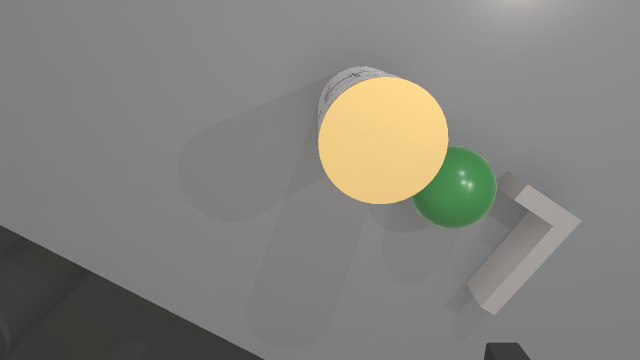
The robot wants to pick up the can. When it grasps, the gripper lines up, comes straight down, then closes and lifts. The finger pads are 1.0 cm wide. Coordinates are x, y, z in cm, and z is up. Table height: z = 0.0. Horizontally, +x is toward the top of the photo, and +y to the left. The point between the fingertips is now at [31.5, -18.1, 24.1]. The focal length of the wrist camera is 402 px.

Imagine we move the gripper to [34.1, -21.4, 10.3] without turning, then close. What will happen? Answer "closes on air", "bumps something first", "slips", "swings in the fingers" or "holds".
holds

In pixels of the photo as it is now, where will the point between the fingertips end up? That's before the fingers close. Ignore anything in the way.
[377, 135]

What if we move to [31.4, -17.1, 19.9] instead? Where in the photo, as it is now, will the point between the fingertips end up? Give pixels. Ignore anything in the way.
[287, 268]

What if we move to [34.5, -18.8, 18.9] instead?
[335, 176]

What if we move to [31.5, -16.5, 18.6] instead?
[274, 250]

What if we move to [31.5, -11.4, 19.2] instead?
[132, 258]

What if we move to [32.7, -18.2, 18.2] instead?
[319, 216]

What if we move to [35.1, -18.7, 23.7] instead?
[342, 214]
